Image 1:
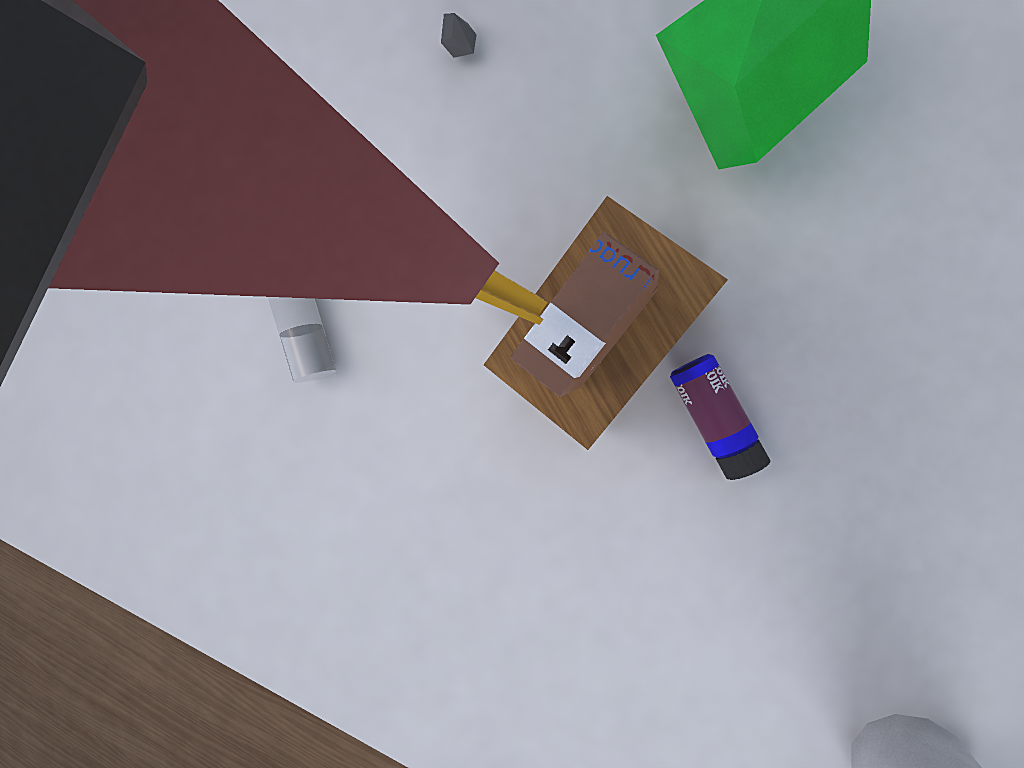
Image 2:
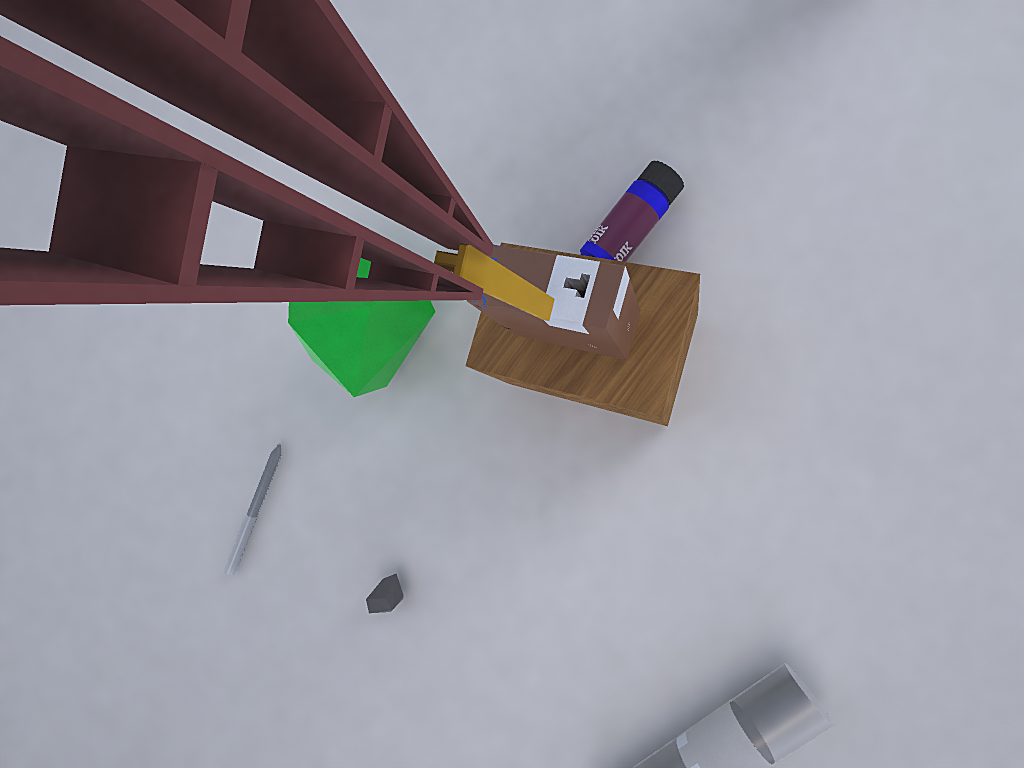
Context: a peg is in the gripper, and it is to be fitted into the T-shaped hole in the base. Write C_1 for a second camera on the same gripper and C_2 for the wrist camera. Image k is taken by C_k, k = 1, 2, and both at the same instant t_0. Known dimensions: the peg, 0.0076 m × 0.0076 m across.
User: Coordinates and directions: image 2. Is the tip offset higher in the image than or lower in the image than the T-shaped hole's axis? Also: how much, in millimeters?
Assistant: 11 mm lower

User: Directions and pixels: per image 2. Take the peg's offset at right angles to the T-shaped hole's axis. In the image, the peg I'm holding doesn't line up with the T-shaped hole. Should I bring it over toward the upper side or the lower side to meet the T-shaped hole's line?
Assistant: upper

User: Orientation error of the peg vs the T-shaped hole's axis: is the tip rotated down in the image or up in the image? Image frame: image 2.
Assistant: up

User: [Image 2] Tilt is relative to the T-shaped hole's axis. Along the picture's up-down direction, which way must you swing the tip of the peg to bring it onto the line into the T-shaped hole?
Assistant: Downward

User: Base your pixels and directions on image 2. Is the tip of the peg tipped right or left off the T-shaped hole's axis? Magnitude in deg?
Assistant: 2 degrees right

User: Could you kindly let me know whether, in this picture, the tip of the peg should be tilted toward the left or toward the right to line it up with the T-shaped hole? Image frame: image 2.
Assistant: The tip should be tilted toward the left.
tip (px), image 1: (538, 309)
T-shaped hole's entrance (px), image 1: (563, 347)
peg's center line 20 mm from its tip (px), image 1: (517, 299)
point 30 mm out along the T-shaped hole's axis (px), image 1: (547, 345)
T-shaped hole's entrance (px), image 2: (575, 284)
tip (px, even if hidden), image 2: (541, 308)
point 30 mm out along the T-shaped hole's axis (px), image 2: (554, 252)
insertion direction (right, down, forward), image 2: [0.33, 0.14, 0.93]
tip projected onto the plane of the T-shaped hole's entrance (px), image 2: (550, 316)
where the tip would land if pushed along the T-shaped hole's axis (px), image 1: (544, 312)

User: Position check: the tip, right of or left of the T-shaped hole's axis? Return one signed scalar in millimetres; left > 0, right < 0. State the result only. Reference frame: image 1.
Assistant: 7

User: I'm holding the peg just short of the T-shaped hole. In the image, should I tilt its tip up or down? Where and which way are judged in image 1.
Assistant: Up

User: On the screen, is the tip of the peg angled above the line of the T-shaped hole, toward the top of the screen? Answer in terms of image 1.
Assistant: No
